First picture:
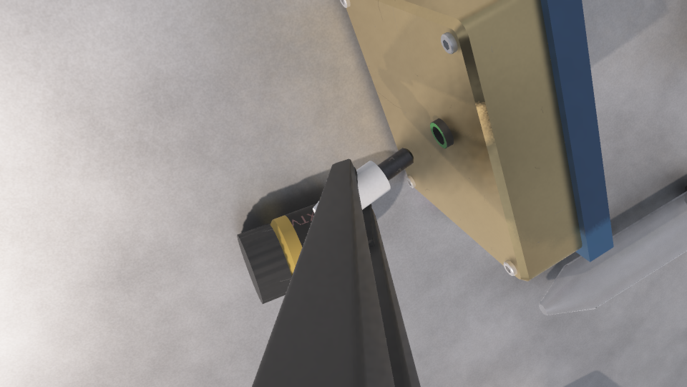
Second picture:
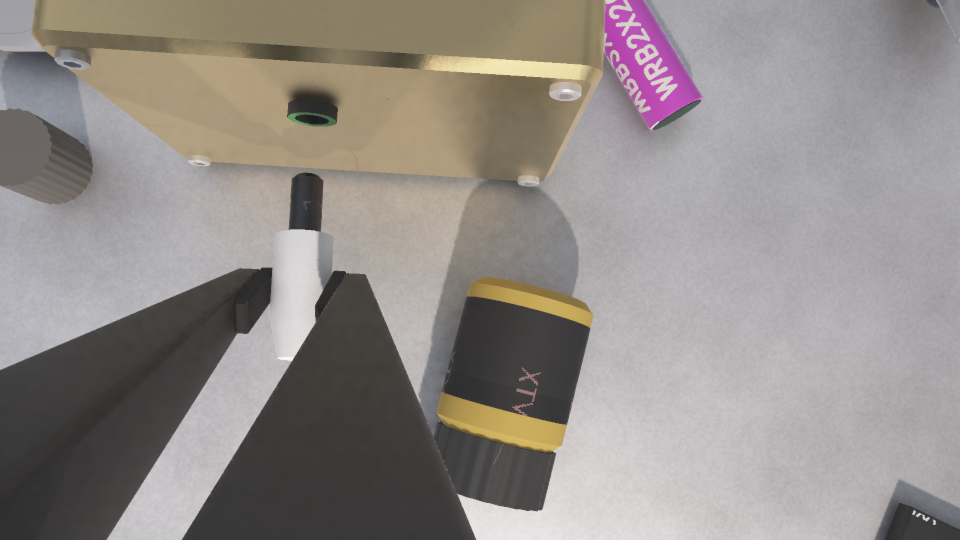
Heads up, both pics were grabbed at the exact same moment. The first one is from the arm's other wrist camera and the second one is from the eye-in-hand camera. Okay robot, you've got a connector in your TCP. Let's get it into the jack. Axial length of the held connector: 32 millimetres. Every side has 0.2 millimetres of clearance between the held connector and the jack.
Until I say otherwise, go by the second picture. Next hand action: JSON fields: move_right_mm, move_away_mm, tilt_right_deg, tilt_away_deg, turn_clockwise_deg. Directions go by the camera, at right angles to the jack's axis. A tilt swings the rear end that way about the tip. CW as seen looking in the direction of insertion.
{"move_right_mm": -0.1, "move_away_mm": 0.7, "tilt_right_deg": -1, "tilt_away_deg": 6, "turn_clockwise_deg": 0}

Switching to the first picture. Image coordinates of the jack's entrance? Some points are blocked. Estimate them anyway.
(438, 135)

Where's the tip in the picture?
(409, 154)

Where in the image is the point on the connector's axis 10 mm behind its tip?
(382, 173)

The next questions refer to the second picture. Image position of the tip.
(307, 176)

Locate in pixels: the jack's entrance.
(312, 119)

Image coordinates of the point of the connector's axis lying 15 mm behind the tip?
(303, 259)

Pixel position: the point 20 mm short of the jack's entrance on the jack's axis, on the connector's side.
(303, 230)

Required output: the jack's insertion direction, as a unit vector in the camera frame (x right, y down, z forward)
[0.06, -0.99, 0.11]

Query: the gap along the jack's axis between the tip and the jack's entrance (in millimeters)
10.4

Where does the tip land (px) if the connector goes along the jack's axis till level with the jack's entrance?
(312, 118)

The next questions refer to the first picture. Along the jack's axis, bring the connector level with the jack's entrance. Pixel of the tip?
(439, 136)
